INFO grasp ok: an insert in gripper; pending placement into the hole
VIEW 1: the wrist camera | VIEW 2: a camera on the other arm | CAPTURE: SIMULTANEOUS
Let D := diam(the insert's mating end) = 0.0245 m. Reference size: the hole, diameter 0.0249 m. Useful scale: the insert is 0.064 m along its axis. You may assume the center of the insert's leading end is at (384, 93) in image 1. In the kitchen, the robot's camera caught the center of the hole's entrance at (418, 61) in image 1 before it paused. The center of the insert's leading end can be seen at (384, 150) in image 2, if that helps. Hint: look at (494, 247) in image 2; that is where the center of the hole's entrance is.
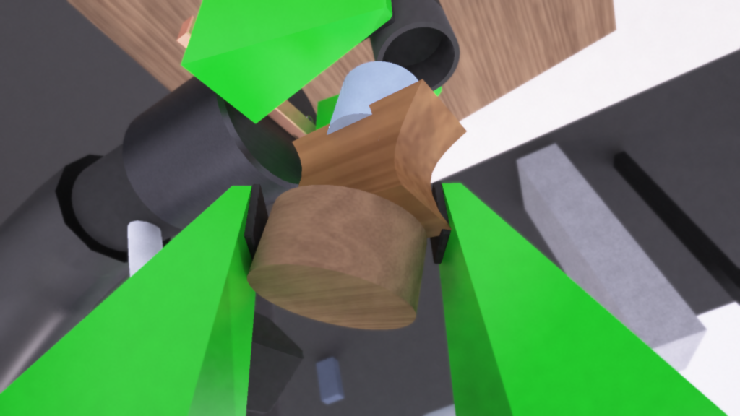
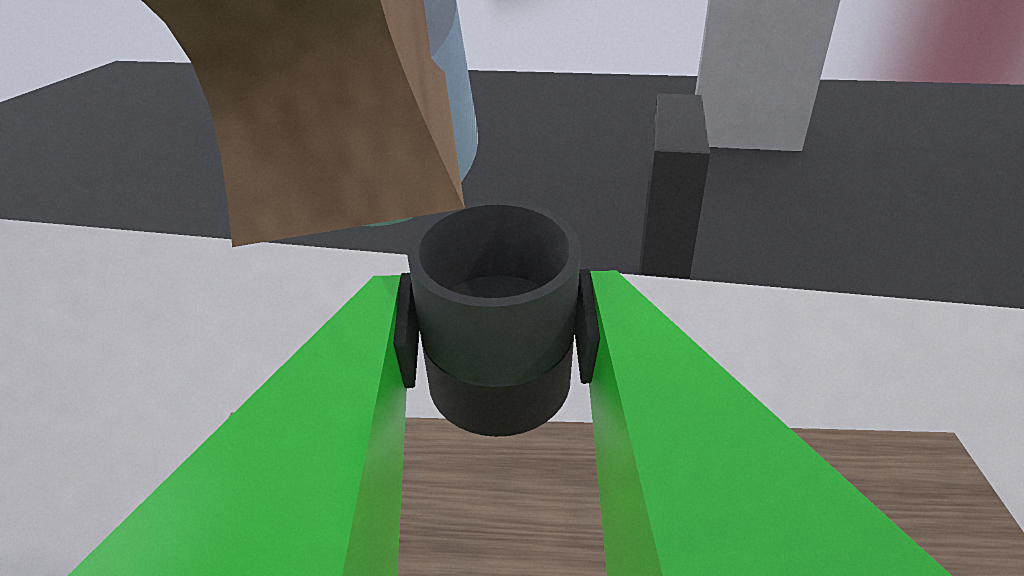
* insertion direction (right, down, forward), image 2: [0.01, 0.75, 0.67]

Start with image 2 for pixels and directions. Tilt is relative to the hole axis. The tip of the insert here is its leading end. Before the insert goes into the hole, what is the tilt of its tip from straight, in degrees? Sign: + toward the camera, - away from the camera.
-19°

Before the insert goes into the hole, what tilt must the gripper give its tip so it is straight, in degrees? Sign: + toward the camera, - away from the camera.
+19°

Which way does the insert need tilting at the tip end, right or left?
Left

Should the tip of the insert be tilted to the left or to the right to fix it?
The tip should be tilted to the left.
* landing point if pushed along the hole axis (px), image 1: (373, 49)
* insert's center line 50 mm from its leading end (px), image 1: (345, 243)

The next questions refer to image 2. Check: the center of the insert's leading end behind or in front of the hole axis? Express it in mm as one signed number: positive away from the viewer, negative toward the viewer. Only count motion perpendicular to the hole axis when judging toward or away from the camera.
-7.9

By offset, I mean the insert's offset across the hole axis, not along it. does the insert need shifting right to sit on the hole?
yes

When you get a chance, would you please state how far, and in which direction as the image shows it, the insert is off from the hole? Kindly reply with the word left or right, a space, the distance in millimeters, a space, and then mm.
left 14.3 mm
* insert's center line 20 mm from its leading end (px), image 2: (333, 14)
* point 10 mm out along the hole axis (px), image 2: (492, 195)
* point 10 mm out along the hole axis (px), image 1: (424, 79)
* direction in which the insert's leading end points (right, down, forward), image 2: [0.07, 0.47, 0.88]
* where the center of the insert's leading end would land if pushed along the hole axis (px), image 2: (407, 287)
